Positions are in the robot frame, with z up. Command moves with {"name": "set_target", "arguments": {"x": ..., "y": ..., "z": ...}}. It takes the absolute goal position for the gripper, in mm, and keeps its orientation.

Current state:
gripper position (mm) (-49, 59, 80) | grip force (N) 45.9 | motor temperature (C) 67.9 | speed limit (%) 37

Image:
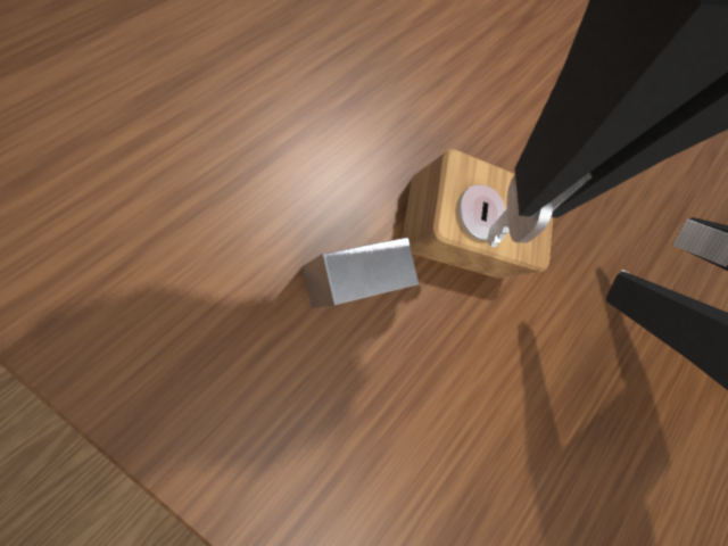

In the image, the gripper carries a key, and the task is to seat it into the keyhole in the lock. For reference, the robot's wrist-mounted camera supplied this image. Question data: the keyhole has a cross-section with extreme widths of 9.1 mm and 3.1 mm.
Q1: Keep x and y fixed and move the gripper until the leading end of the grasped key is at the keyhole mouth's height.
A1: {"name": "set_target", "arguments": {"x": -49, "y": 59, "z": 73}}
